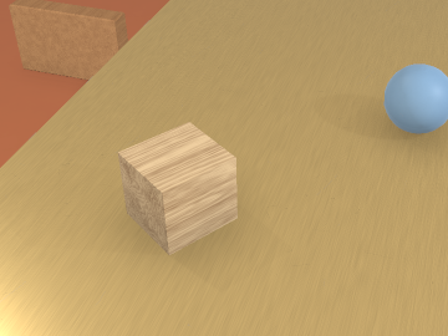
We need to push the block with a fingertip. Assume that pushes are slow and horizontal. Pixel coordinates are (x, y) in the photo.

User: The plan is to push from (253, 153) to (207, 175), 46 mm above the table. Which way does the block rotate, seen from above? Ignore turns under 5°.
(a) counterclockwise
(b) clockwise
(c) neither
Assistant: b
